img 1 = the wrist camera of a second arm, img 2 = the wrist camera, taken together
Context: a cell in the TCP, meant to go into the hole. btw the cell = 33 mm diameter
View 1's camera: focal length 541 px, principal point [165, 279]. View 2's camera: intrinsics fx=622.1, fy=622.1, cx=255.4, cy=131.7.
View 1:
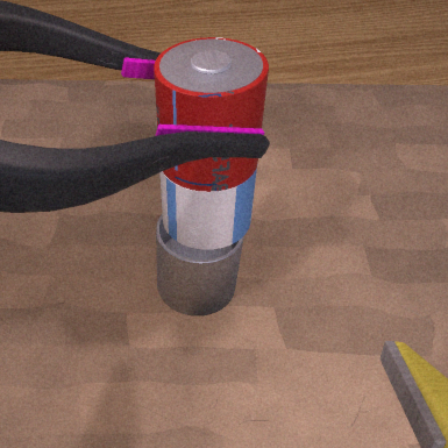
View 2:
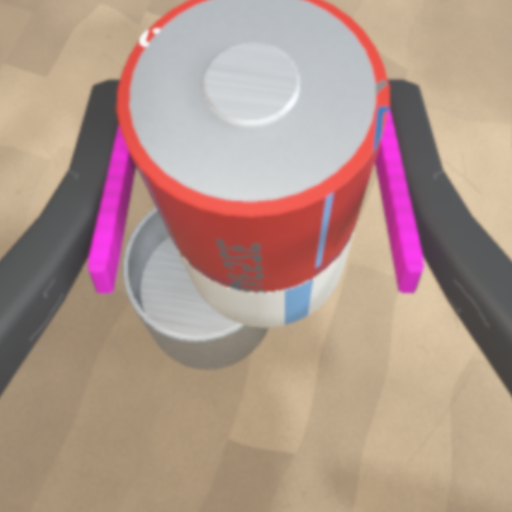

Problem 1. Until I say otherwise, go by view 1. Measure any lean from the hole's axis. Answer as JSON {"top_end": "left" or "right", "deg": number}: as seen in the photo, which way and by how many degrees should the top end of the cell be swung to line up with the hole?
{"top_end": "right", "deg": 2.2}
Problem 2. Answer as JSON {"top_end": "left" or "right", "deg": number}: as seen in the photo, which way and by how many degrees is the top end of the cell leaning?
{"top_end": "left", "deg": 2.2}
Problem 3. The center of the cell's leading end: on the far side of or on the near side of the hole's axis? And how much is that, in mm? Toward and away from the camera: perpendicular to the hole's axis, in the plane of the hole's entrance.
near side, 15.9 mm
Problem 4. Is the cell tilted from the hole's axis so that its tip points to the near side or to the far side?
near side
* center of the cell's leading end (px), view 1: [206, 218]
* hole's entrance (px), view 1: [200, 228]
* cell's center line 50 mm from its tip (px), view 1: [209, 98]
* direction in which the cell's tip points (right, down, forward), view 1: [0.04, 0.64, 0.77]
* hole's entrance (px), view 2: [199, 261]
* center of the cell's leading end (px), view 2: [265, 246]
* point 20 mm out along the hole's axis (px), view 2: [192, 231]
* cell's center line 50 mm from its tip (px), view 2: [255, 130]
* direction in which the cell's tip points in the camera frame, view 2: [0.04, 0.48, 0.88]
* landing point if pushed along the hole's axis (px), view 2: [264, 278]
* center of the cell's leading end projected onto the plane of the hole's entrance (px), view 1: [203, 257]
